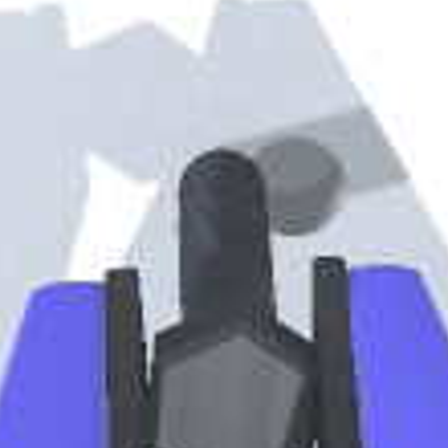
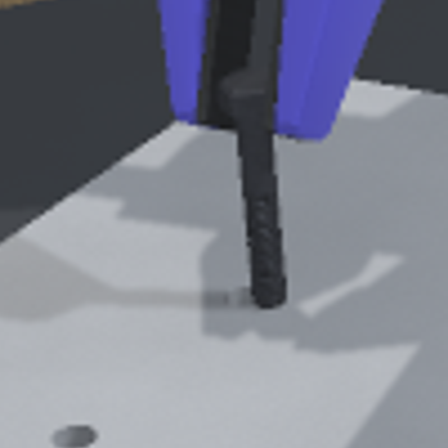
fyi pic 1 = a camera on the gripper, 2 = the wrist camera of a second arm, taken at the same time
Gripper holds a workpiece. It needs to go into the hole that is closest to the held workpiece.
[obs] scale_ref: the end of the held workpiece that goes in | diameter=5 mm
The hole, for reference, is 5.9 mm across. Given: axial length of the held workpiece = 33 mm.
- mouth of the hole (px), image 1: (294, 187)
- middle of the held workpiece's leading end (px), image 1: (221, 188)
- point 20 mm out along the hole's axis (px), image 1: (310, 314)
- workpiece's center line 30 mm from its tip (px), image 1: (232, 392)
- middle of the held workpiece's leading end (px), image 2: (270, 301)
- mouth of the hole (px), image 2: (244, 297)
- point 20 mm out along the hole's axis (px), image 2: (230, 165)
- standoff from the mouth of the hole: 0 mm
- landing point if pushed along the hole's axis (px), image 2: (270, 302)
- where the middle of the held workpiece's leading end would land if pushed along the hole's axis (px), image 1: (221, 187)
